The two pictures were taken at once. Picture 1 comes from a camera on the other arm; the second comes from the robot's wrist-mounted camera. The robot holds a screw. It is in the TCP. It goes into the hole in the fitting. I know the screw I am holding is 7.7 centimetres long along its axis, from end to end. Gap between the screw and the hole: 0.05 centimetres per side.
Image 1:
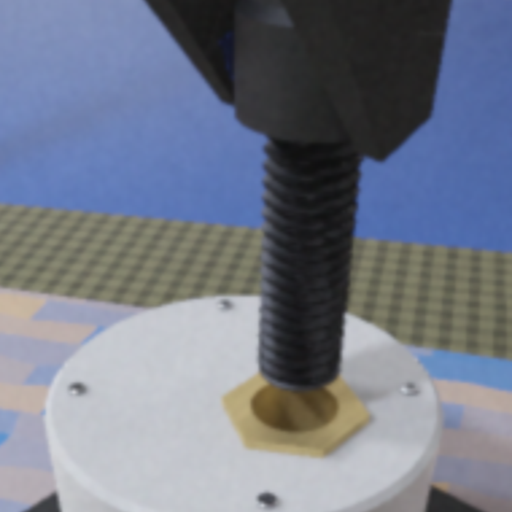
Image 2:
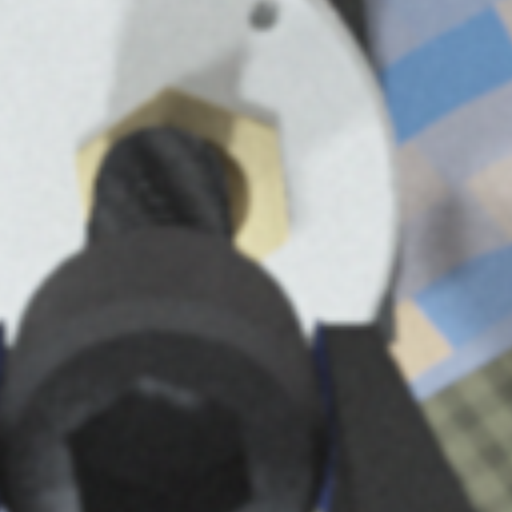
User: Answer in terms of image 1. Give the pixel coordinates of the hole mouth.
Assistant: (294, 405)
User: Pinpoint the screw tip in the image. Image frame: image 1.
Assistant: (298, 369)
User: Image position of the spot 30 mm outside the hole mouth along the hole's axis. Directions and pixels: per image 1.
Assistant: (302, 289)
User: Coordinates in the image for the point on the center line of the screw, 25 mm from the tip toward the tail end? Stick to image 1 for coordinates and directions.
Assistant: (305, 271)
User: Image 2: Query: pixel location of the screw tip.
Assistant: (159, 186)
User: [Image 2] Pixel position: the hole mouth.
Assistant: (182, 199)
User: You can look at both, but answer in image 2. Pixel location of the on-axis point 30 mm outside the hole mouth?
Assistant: (186, 277)
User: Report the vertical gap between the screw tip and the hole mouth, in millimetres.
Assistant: 6.3 mm
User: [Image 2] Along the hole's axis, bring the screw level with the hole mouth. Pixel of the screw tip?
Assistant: (159, 173)
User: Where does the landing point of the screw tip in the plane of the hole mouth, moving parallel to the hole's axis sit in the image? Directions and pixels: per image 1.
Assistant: (297, 391)
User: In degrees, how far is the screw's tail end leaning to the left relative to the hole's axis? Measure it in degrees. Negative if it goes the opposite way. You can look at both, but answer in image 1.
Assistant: 0.0
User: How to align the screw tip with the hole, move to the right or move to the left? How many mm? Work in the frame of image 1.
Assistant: left, 0.5 mm
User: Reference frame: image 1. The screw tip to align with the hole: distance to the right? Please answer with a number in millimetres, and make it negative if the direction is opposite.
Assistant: -0.5
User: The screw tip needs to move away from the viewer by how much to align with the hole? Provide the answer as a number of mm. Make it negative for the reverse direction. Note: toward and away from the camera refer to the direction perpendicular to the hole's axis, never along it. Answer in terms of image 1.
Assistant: -5.5
